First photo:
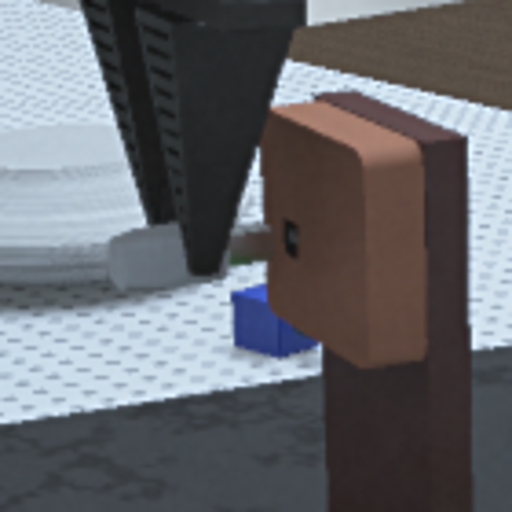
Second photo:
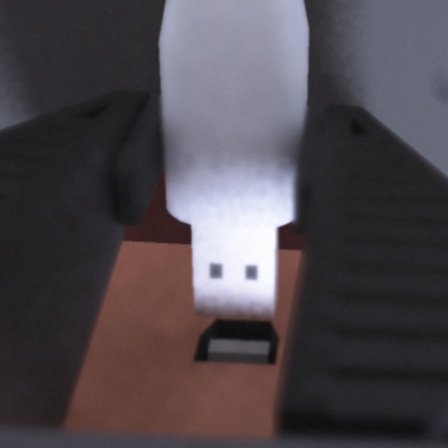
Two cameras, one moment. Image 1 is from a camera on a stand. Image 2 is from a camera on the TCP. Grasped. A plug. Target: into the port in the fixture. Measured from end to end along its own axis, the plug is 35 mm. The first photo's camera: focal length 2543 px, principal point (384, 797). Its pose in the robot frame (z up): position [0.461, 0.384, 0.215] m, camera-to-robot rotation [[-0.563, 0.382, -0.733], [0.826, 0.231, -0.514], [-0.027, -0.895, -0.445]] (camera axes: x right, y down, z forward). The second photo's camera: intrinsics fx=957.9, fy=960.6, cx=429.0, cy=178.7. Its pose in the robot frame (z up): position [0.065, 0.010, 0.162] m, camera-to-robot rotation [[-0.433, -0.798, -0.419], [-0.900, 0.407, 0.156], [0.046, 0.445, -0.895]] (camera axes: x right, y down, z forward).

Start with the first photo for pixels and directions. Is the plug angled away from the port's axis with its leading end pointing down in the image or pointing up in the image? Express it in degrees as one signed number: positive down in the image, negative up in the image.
0
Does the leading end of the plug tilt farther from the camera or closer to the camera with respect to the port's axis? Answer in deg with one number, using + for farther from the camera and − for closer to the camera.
1
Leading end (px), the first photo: (268, 241)
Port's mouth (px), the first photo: (291, 239)
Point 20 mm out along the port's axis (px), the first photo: (206, 251)
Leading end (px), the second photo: (239, 299)
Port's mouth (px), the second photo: (239, 340)
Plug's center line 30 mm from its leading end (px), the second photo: (236, 25)
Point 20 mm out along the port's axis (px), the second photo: (239, 175)
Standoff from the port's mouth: 5.4 mm
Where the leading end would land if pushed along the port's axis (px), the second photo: (239, 341)
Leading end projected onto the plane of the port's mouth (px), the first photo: (291, 238)
